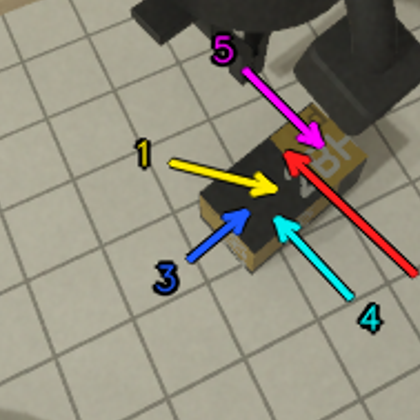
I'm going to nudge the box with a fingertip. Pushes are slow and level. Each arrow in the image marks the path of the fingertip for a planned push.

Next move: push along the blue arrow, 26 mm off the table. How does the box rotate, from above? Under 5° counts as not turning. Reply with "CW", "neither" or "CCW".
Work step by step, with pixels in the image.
The push goes from (190, 258) to (245, 213).
In the image, it goes mostly right.
The center of mass is at (281, 187). Projected to the push's height, it's at (283, 179).
The push's line passes through the center of mass.
Pushing right, through the center of mass, slides it with almost no turn.
Answer: neither
